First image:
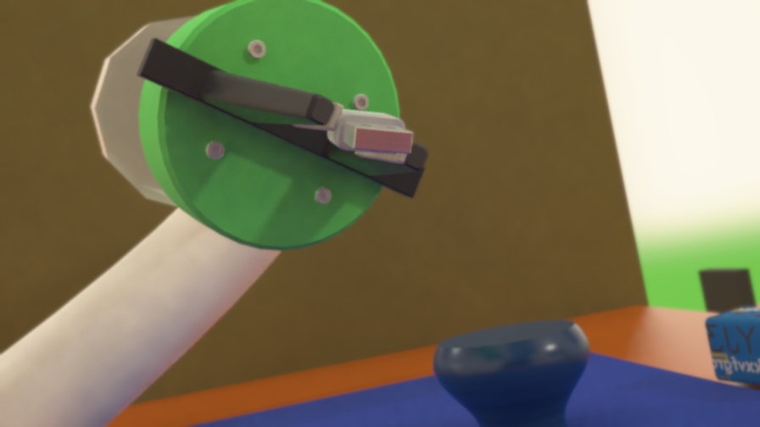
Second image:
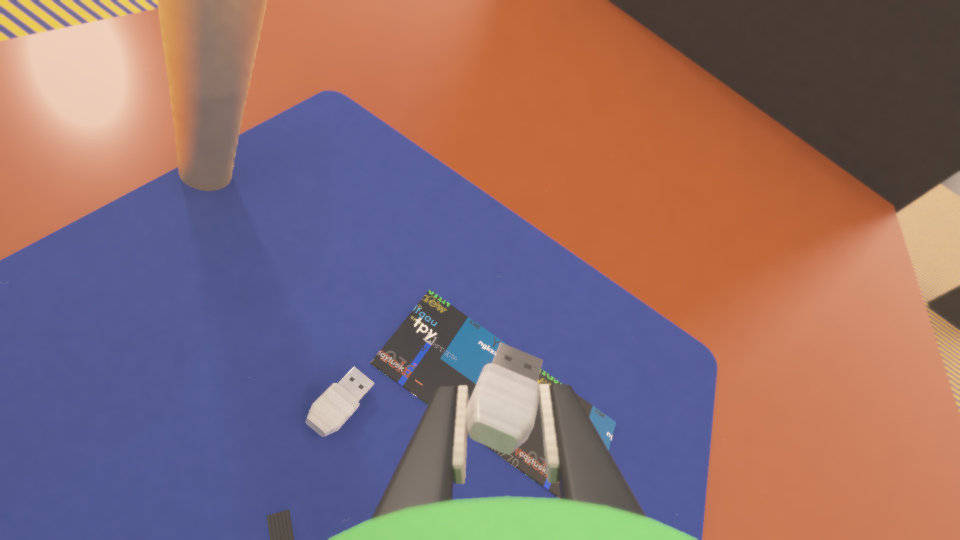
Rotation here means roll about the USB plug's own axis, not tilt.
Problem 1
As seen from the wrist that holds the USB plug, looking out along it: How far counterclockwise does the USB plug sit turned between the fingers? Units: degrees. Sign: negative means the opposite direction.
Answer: -20
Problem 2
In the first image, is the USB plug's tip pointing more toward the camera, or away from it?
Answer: toward
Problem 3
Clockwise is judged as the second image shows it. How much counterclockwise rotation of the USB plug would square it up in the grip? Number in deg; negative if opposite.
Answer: 20
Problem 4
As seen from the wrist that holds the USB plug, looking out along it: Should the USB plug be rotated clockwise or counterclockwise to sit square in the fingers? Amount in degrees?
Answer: counterclockwise, 20 deg
